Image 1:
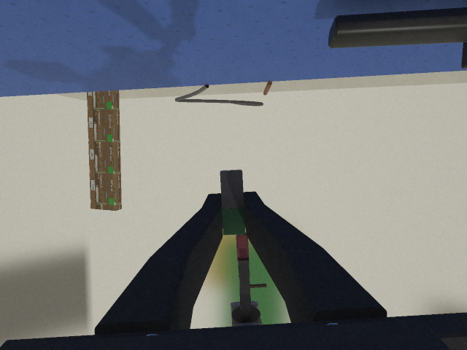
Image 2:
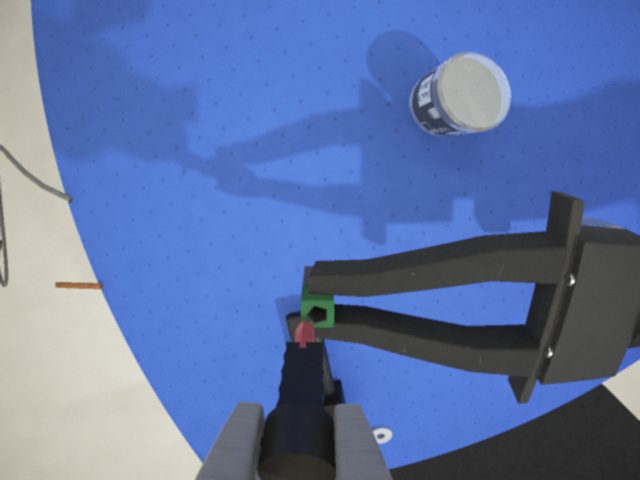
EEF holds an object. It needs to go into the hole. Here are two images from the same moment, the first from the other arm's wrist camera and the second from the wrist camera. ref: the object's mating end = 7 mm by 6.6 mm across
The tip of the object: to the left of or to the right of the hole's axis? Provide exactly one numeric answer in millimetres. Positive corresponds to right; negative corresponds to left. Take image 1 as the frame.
4.3

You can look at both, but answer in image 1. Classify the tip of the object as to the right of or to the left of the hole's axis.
Right

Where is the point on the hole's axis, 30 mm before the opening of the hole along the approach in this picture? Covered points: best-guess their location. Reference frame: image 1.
(236, 283)

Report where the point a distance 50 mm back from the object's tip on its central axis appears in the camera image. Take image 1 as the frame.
(246, 316)

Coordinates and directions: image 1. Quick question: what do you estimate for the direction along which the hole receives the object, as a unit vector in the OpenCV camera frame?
[-0.05, -1.00, -0.08]

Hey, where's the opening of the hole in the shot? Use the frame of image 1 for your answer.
(234, 231)

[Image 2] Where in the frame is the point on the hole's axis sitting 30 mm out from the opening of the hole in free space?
(316, 364)

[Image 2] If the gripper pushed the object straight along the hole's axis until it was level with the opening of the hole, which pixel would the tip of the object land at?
(306, 324)

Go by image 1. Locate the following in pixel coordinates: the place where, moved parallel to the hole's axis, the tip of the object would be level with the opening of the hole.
(241, 229)

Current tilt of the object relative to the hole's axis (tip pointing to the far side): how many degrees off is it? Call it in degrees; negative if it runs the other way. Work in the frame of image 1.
0

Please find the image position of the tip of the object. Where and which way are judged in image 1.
(241, 233)

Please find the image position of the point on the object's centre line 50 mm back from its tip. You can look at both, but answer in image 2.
(299, 429)

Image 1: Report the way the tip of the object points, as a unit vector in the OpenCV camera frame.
[-0.05, -1.00, -0.08]

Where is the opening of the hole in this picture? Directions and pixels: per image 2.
(317, 314)

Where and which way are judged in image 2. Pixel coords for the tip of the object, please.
(306, 328)

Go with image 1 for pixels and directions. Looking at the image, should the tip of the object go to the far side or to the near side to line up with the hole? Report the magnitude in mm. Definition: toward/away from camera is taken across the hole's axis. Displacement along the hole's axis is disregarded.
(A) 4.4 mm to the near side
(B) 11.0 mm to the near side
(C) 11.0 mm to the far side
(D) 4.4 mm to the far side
A
